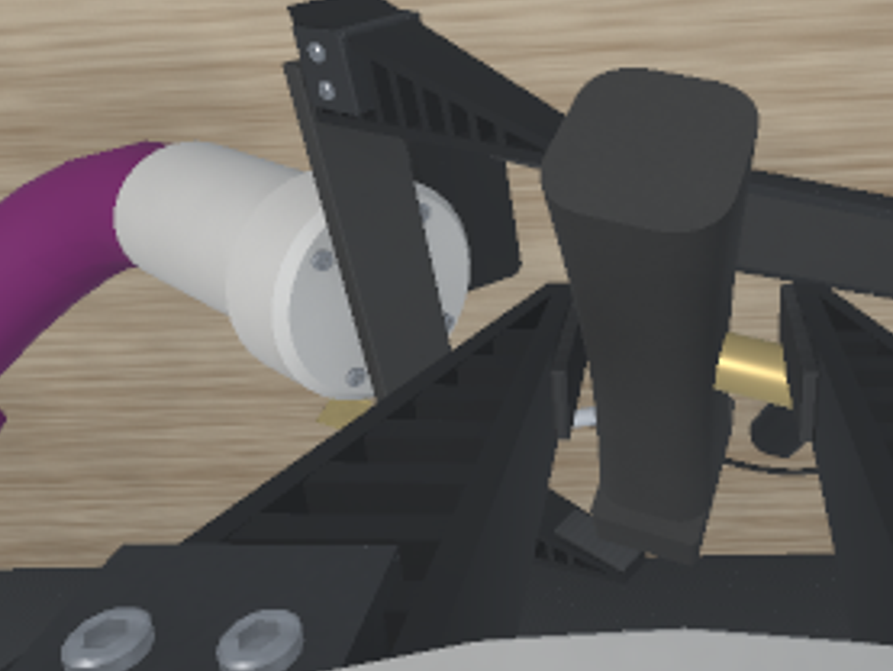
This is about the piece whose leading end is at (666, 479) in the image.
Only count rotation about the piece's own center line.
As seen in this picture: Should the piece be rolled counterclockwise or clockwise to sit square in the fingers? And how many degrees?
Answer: Counterclockwise, 16°
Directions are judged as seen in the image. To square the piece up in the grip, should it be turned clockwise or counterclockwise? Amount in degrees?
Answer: Counterclockwise, 16°
